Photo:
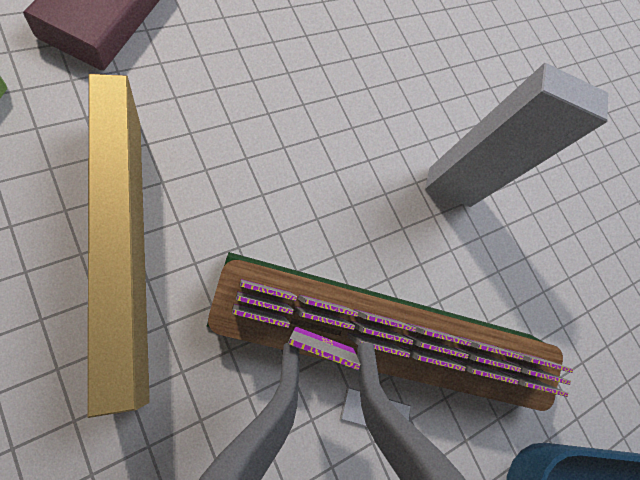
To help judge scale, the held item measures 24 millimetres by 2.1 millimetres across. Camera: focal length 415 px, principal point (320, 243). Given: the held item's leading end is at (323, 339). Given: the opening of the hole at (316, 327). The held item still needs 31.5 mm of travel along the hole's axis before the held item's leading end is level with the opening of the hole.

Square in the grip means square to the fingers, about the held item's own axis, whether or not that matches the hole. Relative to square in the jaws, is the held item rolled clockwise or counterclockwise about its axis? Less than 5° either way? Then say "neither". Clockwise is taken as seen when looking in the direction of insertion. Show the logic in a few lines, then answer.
Across its leading end, its midline runs from (294, 329) to (352, 350)
Square in the fingers, that would run from (292, 339) to (354, 339)
So it's rolled about 20° clockwise
Answer: Clockwise
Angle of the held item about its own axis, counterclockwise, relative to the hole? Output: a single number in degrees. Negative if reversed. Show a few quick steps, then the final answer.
Across its leading end, its midline runs from (294, 329) to (352, 350)
Matched to the hole, that would run from (294, 331) to (353, 347)
So it's rolled about 5° clockwise
Answer: -5
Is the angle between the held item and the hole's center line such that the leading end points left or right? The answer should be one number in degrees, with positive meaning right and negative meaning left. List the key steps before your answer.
Leading end at (323, 339)
30 mm back along its center line: (324, 353)
If it were straight, that would be at (342, 357)
The difference has a component of 17.5 px left
At about 3.03 px/mm, that's 17.5 / 3.03 = 5.8 mm
Its rear end leans asin(5.8 / 30) = 11° that way, so its leading end points right
Answer: +11
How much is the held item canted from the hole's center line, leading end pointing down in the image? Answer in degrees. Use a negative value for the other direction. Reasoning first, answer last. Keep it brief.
Leading end at (323, 339)
30 mm back along its center line: (324, 353)
If it were straight, that would be at (342, 357)
The difference has a component of 4.5 px up in the image
At about 3.14 px/mm, that's 4.5 / 3.14 = 1.4 mm
Its rear end leans asin(1.4 / 30) = 3° that way, so its leading end points down in the image
Answer: +3
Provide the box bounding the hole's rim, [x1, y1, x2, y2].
[290, 318, 341, 336]
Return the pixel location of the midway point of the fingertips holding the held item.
(328, 351)
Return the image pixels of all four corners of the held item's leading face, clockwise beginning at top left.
(295, 326), (353, 348), (351, 353), (294, 331)
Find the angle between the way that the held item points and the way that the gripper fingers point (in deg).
36°
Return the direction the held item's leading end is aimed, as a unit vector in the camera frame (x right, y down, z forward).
[0.00, 0.09, 1.00]
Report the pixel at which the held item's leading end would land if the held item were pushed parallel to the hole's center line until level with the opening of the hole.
(310, 327)
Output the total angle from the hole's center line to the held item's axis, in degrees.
11°
